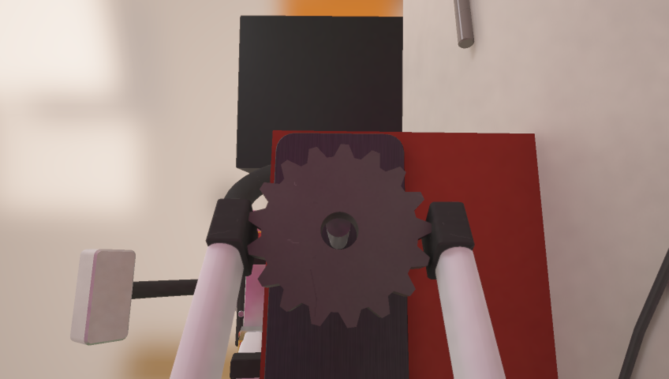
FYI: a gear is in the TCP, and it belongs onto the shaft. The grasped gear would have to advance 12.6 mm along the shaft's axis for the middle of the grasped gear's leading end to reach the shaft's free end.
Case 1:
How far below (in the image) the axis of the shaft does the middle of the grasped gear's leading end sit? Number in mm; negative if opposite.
5.1
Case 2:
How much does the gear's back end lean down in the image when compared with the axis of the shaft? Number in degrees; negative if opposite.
-3
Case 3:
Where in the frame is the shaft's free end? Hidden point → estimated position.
(338, 224)
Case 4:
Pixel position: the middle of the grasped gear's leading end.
(339, 235)
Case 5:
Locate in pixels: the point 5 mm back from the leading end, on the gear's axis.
(339, 232)
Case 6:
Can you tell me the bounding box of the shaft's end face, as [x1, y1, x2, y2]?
[325, 212, 350, 237]
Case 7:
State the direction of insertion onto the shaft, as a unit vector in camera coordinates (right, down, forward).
[0.01, 0.22, 0.98]
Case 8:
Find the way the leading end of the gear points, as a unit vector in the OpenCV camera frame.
[-0.01, 0.27, 0.96]
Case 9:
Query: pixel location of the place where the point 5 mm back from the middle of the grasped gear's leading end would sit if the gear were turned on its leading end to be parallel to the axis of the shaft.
(339, 233)
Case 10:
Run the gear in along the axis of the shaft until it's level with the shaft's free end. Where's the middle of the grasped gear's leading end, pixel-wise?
(339, 239)
